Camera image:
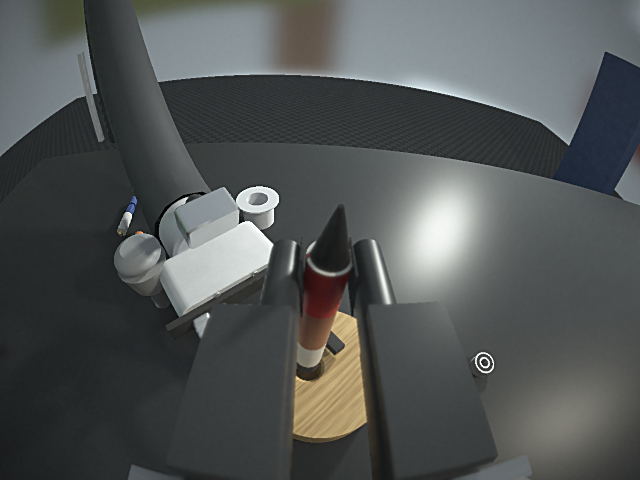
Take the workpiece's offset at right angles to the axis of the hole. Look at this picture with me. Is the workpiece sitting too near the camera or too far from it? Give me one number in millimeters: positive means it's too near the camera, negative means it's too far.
+2 mm
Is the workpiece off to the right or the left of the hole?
It's off to the left.
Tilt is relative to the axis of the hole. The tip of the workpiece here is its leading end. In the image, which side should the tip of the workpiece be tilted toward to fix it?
Right
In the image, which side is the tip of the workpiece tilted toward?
Left
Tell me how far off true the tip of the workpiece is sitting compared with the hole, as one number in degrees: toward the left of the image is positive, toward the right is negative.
2.5°
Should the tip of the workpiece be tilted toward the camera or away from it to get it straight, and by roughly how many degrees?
Toward the camera, 1.5°
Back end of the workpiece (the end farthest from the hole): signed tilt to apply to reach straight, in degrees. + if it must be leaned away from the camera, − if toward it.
1.5°
